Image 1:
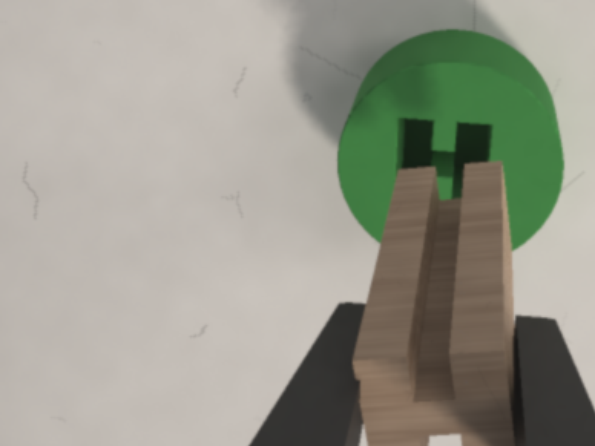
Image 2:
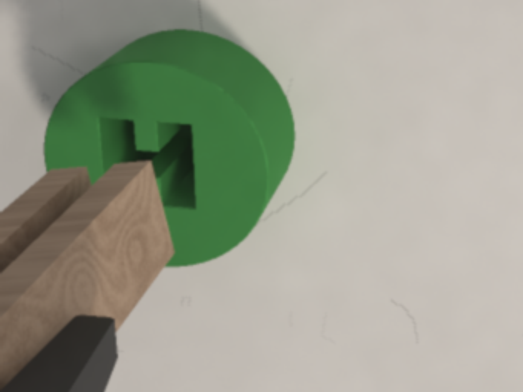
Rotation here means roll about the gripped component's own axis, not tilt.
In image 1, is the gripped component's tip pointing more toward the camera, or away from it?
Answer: Away

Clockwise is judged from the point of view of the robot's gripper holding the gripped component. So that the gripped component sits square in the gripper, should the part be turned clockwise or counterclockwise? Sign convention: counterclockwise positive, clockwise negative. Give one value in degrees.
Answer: -10
